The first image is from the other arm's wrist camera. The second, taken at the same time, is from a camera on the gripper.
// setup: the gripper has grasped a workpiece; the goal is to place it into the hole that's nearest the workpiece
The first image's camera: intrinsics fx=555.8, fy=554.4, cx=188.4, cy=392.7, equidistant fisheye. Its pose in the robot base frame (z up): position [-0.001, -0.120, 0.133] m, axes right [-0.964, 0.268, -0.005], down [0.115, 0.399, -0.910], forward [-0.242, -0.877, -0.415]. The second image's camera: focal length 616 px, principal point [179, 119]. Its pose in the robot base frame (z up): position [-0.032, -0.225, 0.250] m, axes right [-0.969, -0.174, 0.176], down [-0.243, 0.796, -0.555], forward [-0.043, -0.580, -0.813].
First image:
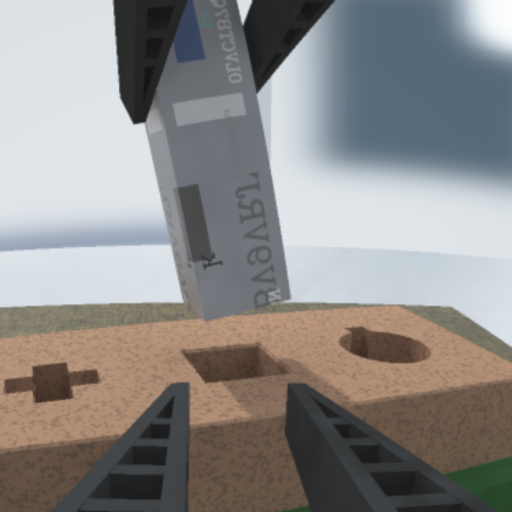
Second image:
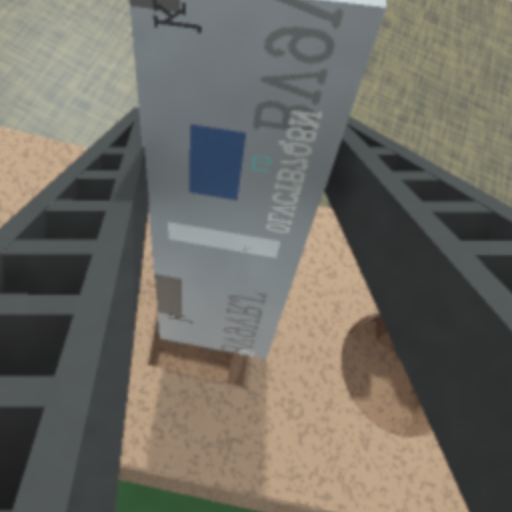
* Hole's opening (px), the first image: [235, 361]
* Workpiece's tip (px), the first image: [234, 299]
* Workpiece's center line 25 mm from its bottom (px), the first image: [220, 226]
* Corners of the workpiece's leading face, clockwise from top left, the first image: [182, 300], [258, 281], [291, 299], [205, 322]
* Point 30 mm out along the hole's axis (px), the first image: [237, 274]
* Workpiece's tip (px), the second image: [220, 297]
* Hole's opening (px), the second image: [204, 325]
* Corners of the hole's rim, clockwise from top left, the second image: [166, 270], [254, 291], [244, 386], [148, 364]
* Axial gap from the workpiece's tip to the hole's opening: 21 mm
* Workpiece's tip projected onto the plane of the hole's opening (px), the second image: [205, 319]
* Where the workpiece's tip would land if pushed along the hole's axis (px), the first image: [232, 358]

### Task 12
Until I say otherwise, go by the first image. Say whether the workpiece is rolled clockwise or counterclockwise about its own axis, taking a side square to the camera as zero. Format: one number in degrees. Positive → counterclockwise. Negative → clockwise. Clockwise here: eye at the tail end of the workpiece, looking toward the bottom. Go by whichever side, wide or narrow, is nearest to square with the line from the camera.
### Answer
16

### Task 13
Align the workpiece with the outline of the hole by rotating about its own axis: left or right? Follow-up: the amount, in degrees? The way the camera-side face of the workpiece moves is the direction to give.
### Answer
1° right

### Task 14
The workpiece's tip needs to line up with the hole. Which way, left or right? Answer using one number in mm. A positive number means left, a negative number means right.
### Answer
-1

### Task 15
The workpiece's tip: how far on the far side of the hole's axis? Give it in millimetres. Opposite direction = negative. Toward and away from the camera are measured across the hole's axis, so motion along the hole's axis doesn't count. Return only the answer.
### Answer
2

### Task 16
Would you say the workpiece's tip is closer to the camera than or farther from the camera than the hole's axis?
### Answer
Farther

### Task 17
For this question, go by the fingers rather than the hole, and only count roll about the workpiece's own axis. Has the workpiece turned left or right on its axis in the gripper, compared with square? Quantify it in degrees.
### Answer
11° left

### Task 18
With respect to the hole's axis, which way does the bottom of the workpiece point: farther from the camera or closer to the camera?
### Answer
Farther

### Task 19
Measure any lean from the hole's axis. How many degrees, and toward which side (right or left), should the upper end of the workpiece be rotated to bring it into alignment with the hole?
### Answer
11° to the right

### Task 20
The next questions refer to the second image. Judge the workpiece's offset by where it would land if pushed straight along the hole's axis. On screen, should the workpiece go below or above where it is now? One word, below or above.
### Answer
below
